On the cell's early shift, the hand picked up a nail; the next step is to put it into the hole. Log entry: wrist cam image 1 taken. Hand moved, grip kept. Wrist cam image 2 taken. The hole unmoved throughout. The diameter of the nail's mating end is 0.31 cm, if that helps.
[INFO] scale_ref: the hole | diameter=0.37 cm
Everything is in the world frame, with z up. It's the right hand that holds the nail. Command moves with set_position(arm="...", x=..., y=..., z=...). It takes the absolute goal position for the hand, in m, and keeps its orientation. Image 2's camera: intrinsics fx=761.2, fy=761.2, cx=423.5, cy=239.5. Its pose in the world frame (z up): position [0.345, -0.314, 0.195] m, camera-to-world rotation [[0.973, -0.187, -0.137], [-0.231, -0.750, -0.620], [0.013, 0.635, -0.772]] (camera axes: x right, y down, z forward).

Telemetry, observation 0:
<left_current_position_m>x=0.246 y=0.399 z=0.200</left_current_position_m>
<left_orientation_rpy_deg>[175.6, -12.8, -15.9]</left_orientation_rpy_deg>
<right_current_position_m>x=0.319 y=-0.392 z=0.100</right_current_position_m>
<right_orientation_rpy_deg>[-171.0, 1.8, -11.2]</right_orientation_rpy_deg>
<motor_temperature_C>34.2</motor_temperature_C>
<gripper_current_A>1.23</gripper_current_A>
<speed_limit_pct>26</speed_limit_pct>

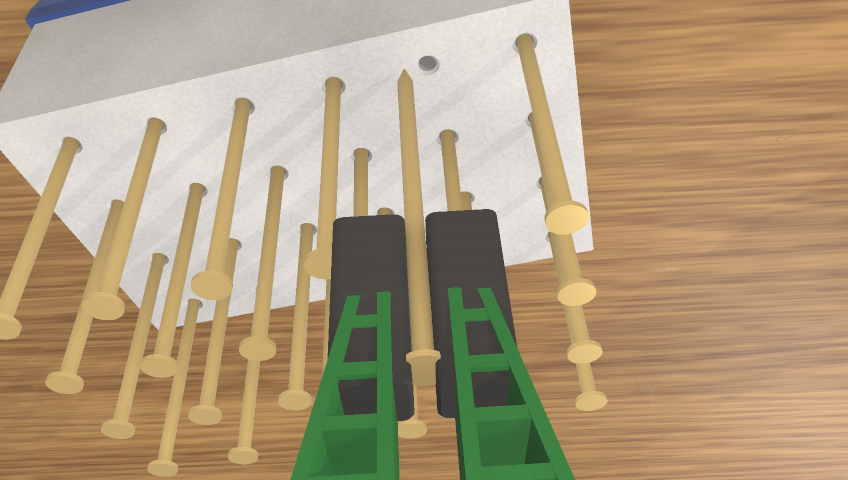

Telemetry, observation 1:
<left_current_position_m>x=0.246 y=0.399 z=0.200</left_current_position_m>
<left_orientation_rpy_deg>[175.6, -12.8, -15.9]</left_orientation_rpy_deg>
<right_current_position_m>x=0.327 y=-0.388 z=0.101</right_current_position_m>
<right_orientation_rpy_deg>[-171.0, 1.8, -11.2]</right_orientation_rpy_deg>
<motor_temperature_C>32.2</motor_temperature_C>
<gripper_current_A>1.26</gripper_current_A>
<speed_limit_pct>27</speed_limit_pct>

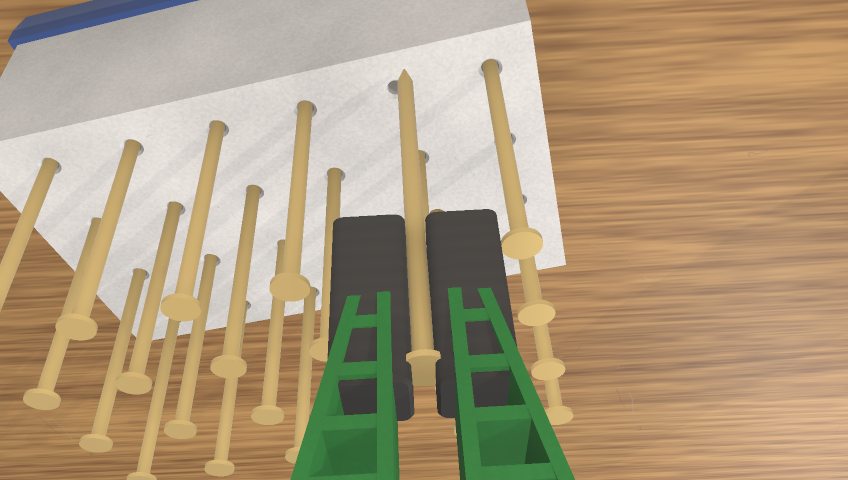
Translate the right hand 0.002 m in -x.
set_position(arm="right", x=0.325, y=-0.388, z=0.101)
